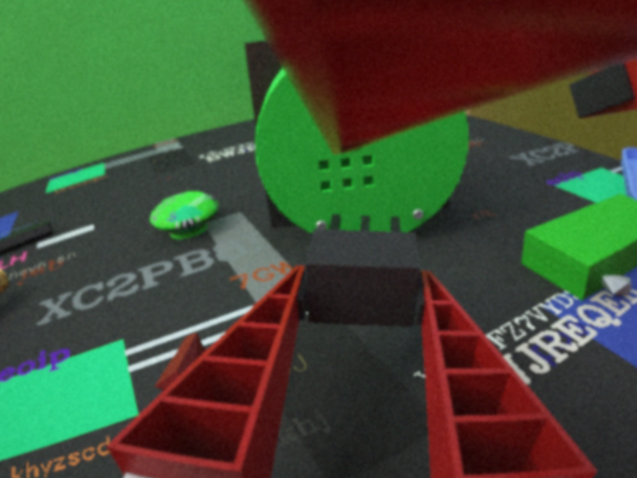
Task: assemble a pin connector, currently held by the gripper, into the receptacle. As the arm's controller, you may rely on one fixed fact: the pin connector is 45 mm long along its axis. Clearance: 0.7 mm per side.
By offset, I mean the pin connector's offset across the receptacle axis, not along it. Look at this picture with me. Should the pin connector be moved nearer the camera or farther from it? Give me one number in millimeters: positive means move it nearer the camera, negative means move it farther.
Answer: +2.0 mm
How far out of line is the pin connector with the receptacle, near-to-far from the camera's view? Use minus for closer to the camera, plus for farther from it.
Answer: +2.0 mm
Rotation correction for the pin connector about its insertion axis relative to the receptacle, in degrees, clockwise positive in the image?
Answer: -5
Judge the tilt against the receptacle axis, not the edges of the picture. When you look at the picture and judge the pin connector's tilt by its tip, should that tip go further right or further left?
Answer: The tip should go further left.
